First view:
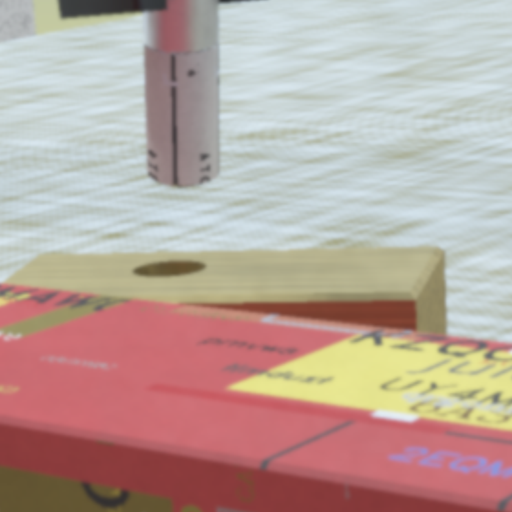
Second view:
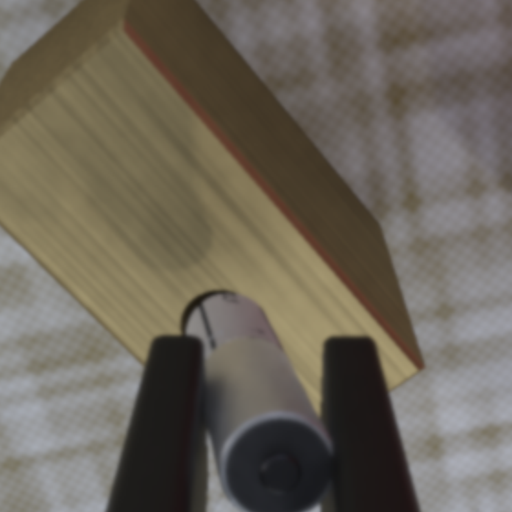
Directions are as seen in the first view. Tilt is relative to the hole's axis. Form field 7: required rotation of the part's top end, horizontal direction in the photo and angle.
Left, 3°
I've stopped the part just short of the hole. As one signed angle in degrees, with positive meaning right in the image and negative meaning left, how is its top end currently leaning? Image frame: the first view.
3°
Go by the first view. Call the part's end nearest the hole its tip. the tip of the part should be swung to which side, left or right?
right
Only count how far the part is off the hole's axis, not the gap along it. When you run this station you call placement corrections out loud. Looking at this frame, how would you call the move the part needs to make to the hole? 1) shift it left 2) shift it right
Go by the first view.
1
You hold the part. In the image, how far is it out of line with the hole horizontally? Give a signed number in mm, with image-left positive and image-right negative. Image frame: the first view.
-3.0 mm
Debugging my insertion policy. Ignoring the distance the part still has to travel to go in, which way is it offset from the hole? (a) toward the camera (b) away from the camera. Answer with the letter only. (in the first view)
a
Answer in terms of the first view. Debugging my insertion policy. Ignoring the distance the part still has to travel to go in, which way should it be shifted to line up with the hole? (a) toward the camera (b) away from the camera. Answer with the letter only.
b
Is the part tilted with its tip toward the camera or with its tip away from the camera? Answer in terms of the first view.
It's tilted 13° with its tip away from the camera.
